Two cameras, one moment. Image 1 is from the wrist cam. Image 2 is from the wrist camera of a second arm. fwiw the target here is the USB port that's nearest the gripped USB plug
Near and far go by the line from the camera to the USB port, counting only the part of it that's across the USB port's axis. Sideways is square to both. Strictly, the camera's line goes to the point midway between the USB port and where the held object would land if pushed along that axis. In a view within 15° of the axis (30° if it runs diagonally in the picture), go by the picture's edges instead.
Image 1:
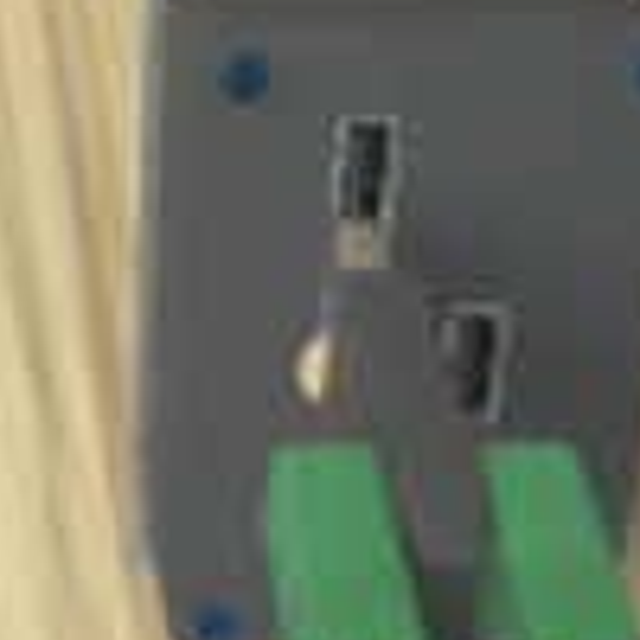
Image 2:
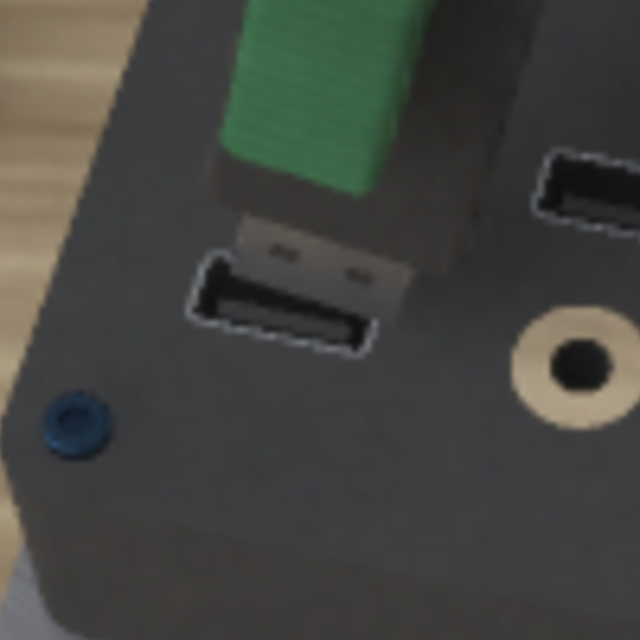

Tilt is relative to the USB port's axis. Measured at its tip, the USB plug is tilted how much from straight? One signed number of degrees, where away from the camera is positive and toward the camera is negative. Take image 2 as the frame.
+5°
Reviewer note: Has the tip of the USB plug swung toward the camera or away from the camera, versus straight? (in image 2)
The tip has swung 5° away from the camera.
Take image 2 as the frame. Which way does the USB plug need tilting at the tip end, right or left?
Right
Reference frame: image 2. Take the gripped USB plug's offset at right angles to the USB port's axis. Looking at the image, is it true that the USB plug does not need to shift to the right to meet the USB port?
Yes
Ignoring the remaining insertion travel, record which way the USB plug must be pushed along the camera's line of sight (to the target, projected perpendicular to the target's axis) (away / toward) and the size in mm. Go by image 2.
Away, 5 mm
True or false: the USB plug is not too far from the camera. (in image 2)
True
